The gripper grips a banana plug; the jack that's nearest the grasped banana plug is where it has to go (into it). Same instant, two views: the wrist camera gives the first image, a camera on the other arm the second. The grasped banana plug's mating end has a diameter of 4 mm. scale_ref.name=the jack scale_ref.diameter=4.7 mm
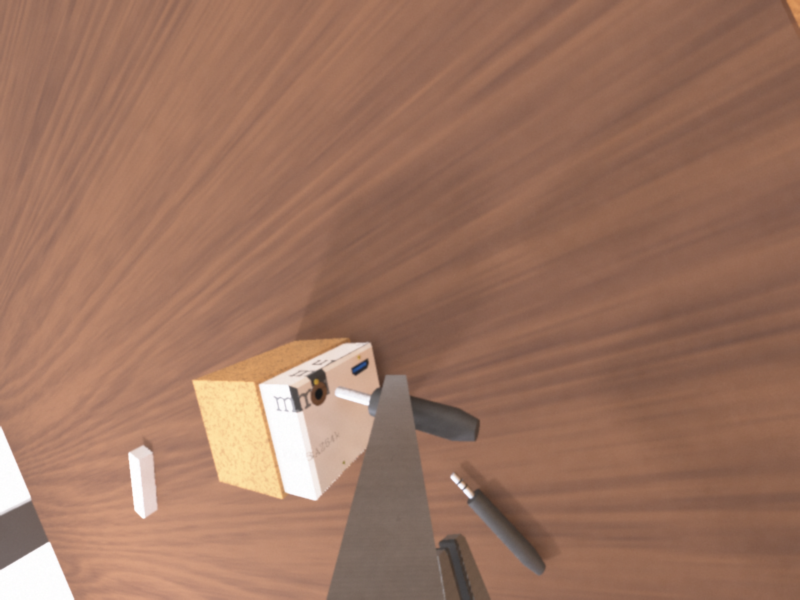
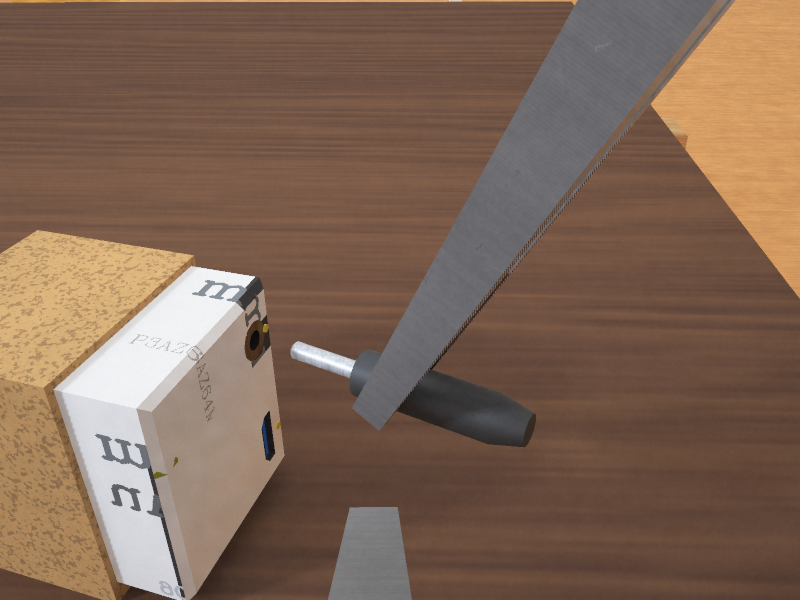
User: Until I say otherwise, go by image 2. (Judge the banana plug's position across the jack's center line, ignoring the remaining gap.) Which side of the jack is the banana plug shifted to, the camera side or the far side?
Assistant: The far side, 2 mm.

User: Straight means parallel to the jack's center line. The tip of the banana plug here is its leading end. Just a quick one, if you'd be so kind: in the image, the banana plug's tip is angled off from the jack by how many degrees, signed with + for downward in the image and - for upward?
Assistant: -7.0°

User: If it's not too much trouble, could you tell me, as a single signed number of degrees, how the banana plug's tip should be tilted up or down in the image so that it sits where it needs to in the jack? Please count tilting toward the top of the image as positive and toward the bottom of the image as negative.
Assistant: -7.0°

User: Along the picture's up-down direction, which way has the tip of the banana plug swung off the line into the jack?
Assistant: Upward

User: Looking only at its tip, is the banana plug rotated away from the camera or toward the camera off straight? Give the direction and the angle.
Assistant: Away from the camera, 9.2°

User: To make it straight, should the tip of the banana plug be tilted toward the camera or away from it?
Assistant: The tip should be tilted 9.2° toward the camera.
